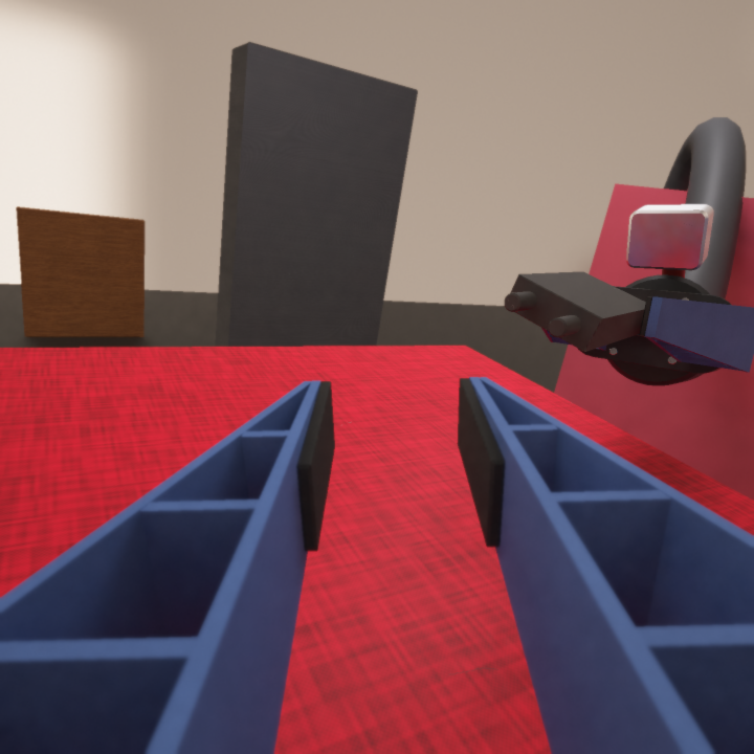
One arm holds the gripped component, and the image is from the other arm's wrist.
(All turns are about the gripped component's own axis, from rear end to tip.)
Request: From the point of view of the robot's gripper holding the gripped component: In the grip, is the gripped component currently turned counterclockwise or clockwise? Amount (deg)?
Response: counterclockwise, 20.3°
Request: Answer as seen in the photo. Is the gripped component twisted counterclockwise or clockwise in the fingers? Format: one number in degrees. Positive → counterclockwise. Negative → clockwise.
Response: -20.3
